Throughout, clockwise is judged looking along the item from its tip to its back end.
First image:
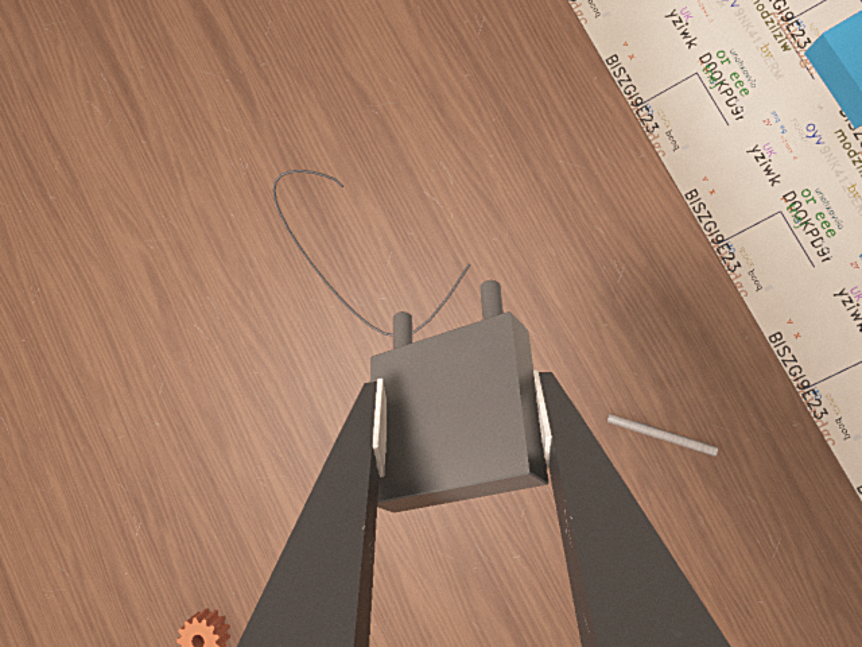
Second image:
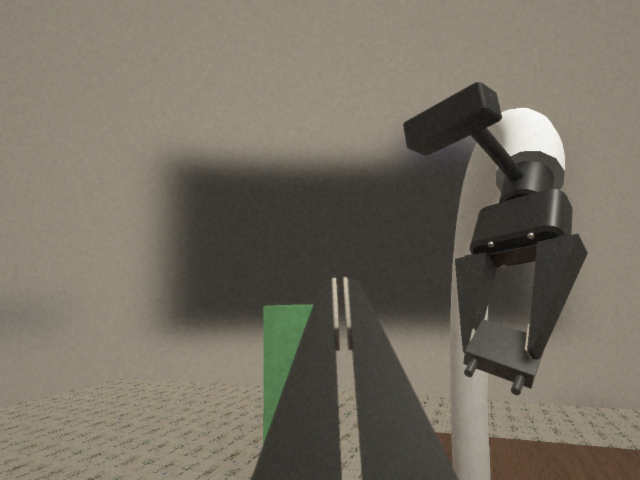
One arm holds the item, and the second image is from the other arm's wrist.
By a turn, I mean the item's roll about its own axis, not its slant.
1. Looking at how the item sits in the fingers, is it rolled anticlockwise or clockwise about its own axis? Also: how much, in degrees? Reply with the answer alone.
28° clockwise
